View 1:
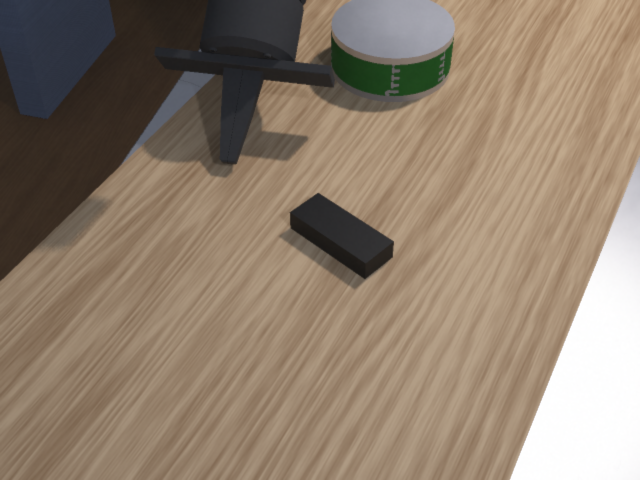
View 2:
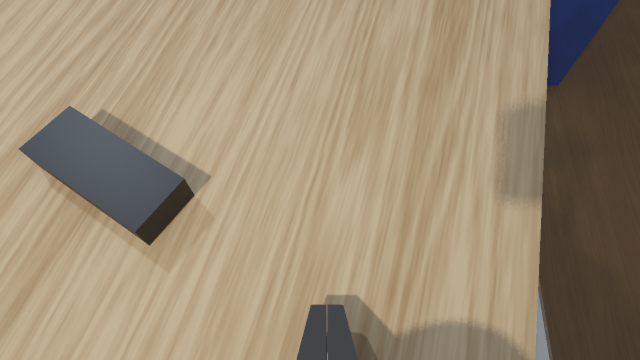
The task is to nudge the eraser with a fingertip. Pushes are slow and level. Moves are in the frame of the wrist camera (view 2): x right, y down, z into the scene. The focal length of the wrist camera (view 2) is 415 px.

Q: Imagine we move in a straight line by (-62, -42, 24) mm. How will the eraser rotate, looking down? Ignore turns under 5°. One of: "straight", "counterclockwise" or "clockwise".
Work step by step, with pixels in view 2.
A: The push goes from (327, 310) to (154, 174).
In view 2, it goes mostly left.
The center of mass is at (107, 172).
The push's line passes above the center of mass.
Pushing left, above the center of mass, turns it counterclockwise.
Answer: counterclockwise

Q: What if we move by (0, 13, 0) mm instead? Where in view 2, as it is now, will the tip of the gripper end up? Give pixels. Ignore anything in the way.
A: (327, 353)
